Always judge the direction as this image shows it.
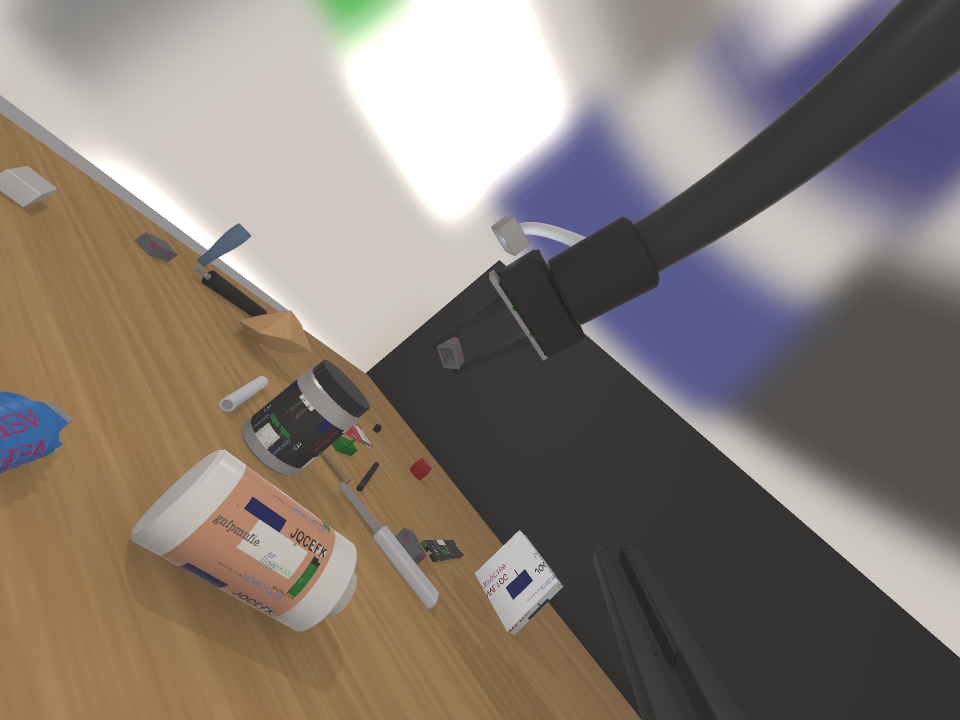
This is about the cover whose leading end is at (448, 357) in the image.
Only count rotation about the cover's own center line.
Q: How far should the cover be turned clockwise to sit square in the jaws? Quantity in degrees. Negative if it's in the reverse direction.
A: -25
